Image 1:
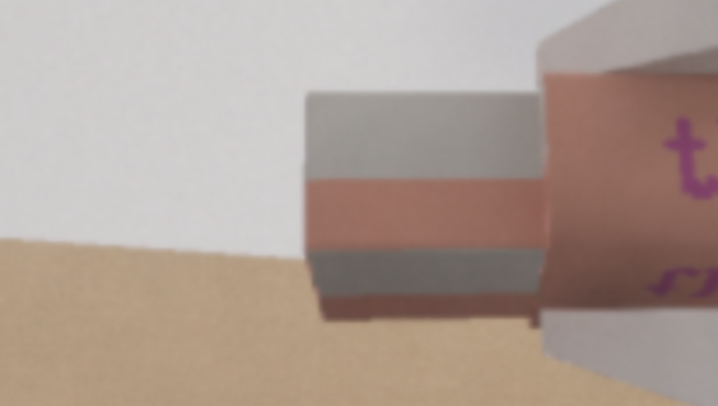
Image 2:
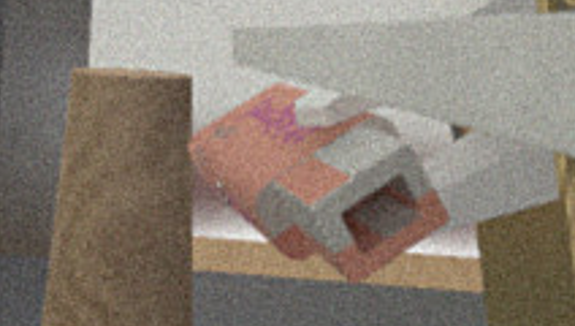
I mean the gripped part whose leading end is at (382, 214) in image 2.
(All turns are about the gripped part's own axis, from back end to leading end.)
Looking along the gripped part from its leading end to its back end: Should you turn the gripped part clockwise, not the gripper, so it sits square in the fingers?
Yes

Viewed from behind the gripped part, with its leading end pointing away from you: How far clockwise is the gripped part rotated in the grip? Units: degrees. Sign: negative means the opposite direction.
21

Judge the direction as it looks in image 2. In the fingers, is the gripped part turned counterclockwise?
Yes
